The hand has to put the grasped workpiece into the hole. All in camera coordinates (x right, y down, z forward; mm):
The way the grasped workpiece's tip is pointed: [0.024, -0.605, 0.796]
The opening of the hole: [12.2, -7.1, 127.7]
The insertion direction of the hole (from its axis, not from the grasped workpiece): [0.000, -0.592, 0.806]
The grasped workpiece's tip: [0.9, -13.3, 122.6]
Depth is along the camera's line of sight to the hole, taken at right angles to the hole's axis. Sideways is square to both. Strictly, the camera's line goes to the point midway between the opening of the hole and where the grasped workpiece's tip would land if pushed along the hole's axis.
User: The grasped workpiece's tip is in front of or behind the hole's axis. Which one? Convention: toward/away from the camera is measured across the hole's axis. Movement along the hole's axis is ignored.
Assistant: in front
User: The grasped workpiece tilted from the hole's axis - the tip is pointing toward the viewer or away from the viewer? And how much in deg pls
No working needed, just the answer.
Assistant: toward, 1 degree
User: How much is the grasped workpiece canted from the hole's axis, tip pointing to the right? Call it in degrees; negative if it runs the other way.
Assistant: 1
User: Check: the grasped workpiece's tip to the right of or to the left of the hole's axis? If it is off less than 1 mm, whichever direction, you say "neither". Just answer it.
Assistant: left
